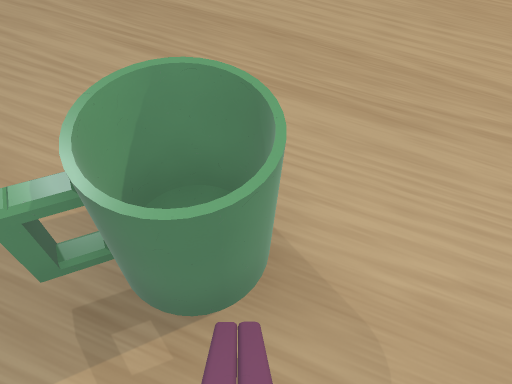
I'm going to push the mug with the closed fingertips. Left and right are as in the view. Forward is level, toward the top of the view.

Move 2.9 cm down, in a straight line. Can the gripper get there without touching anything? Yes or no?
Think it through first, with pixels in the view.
Path of the gripper's tip: (237, 356) to (237, 379)
Height above the table: 6.3 cm to 3.3 cm
Nothing is in the way.
Answer: Yes
